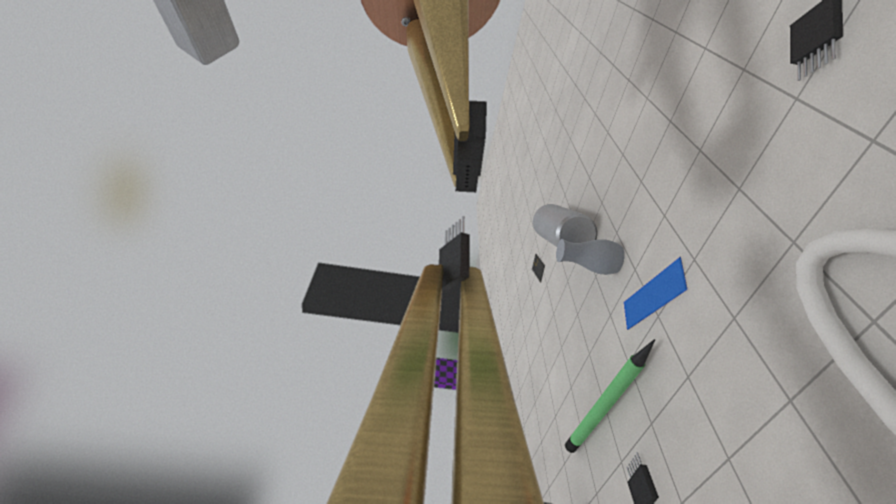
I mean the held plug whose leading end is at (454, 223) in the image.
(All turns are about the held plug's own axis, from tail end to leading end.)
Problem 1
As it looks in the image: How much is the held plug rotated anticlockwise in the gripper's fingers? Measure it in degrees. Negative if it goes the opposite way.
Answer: -26.8
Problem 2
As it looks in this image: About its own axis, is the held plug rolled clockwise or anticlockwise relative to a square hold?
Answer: clockwise
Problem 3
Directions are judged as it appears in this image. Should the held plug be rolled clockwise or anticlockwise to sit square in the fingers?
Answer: anticlockwise
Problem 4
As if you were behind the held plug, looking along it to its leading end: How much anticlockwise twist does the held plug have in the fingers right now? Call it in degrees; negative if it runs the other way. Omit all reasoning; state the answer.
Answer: -26.8
